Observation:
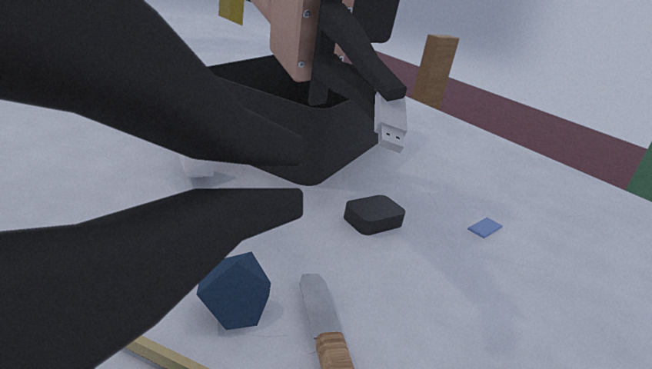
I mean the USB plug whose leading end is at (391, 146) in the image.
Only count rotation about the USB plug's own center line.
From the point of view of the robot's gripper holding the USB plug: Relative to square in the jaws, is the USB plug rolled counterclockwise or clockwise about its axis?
Counterclockwise
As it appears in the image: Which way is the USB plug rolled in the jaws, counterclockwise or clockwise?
Clockwise
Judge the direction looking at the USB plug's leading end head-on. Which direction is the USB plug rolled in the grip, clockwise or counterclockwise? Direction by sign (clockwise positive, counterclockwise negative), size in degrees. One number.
12
